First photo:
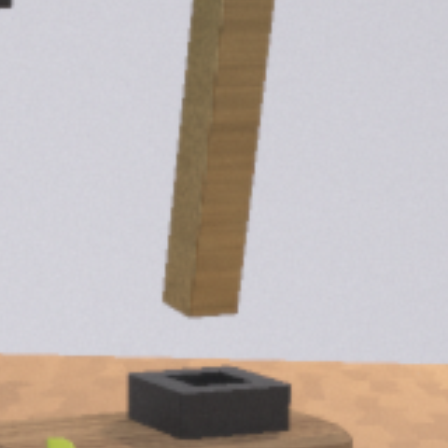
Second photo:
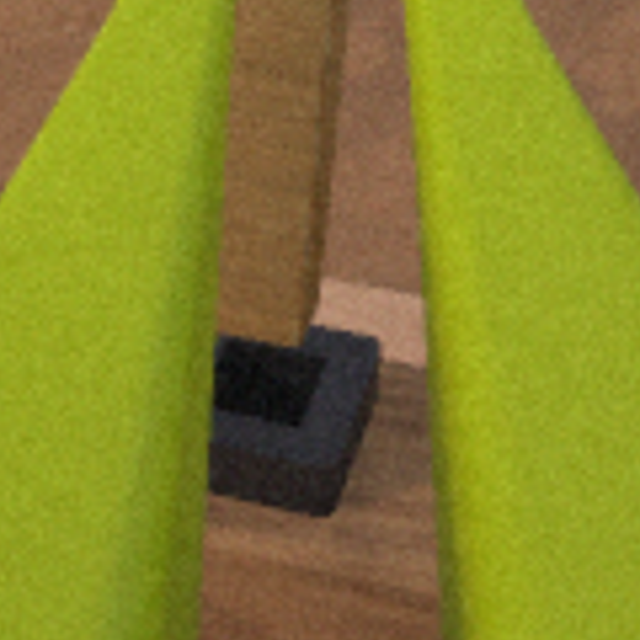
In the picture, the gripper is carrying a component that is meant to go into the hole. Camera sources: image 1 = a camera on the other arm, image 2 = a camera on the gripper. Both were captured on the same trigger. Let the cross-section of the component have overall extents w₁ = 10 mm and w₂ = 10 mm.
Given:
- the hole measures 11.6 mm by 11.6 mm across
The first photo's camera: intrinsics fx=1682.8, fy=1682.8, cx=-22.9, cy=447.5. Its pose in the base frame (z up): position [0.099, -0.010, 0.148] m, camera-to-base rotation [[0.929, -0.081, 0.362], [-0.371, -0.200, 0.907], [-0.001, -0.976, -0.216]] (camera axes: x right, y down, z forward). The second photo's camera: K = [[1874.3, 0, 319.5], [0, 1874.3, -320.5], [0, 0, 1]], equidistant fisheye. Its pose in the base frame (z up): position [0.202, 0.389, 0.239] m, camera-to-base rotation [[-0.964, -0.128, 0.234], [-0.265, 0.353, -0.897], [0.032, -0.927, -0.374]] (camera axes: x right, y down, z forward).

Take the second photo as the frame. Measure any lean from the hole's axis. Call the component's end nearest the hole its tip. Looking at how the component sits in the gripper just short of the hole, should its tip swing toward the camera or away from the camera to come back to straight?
Its tip should swing 10° away from the camera.

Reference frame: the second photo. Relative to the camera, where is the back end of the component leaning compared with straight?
Away from the camera

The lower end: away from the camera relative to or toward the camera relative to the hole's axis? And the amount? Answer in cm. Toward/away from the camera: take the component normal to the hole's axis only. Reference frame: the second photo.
0.28 cm toward

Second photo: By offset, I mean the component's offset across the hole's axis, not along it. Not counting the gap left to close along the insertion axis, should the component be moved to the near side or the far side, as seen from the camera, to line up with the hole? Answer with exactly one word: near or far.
far

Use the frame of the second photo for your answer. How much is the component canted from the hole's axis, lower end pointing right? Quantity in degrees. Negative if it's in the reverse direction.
-3

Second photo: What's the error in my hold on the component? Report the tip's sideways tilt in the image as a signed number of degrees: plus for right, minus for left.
-3°
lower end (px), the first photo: x=199, y=307
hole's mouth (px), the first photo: x=208, y=378
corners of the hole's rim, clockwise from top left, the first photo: x=163, y=375, x=220, y=371, x=254, y=382, x=195, y=386
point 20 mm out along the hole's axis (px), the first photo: x=211, y=264
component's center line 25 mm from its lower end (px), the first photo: x=215, y=166
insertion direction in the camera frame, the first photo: [0.00, 0.98, 0.22]
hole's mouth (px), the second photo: x=263, y=381
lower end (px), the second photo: x=262, y=315
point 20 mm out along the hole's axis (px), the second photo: x=266, y=241
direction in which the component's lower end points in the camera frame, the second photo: [-0.09, 0.97, 0.21]
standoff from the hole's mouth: 1.23 cm
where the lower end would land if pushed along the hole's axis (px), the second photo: x=261, y=398
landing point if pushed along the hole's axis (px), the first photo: x=197, y=376

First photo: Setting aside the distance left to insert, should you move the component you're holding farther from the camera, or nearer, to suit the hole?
Nearer
